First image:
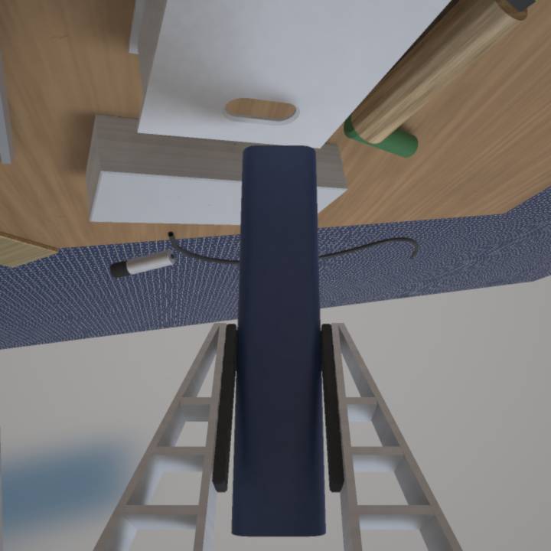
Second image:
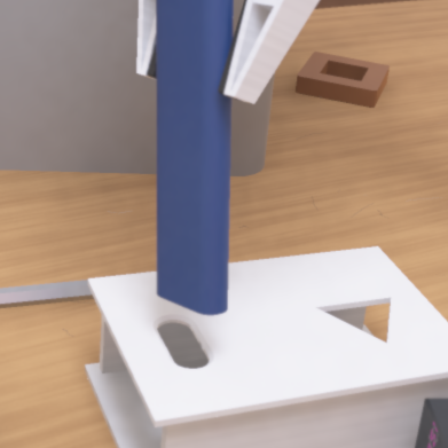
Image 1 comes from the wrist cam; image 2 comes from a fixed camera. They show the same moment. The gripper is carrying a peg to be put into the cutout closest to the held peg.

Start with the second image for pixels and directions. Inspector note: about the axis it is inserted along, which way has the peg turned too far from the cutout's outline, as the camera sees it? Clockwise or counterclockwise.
counterclockwise

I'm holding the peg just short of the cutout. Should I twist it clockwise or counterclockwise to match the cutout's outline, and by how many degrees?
Clockwise, 23.8 degrees.

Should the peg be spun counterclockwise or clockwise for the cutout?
Clockwise

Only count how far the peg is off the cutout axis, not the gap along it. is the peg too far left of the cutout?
no

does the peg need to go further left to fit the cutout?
yes

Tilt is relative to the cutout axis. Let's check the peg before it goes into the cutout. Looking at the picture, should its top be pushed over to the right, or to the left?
Right

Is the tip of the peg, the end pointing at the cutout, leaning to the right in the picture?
Yes

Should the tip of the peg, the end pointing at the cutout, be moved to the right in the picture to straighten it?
No

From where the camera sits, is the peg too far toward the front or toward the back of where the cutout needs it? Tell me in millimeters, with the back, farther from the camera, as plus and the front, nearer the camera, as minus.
-2.7 mm

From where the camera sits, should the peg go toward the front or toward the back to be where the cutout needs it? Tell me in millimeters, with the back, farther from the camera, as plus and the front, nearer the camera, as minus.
+2.7 mm

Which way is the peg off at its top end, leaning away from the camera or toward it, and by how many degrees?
Away from the camera, 9.7°

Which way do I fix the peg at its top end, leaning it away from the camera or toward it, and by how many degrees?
Toward the camera, 9.7°

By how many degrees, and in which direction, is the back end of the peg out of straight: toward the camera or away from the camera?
9.7°, away from the camera
